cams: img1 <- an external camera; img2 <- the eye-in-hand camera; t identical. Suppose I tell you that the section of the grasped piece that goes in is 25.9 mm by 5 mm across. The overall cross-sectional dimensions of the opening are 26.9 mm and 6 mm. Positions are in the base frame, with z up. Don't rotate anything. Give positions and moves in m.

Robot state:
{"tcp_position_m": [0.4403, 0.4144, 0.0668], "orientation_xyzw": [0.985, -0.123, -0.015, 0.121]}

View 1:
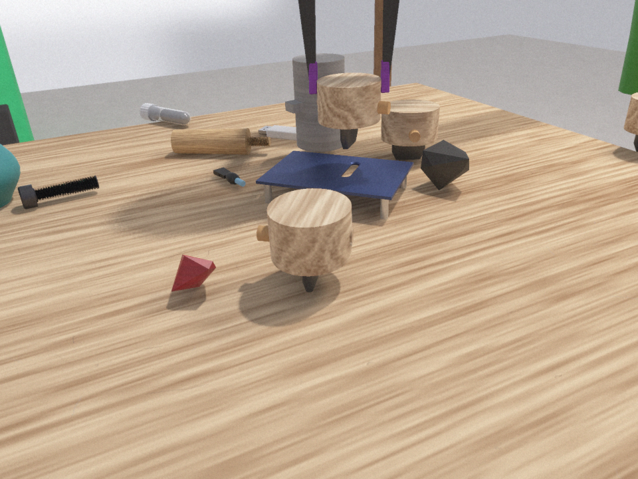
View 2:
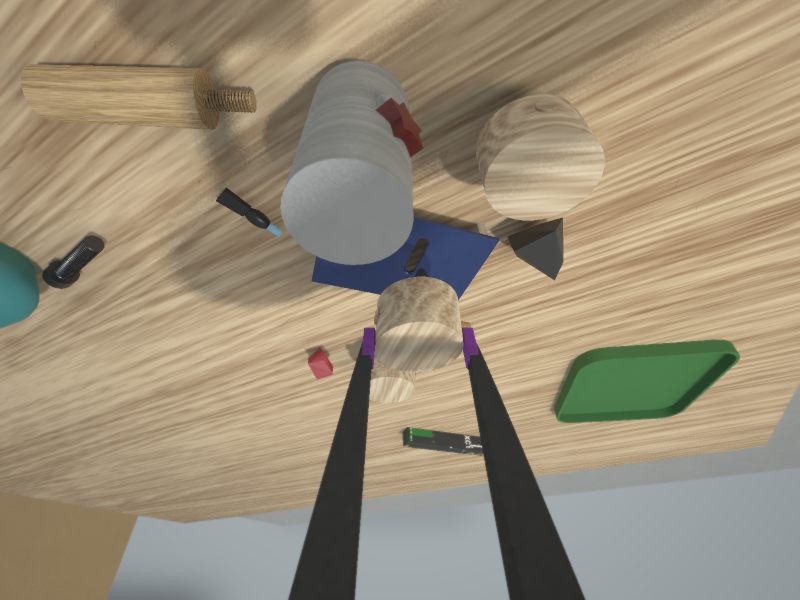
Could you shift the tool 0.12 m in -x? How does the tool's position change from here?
[-0.1200, 0.0000, 0.0000]
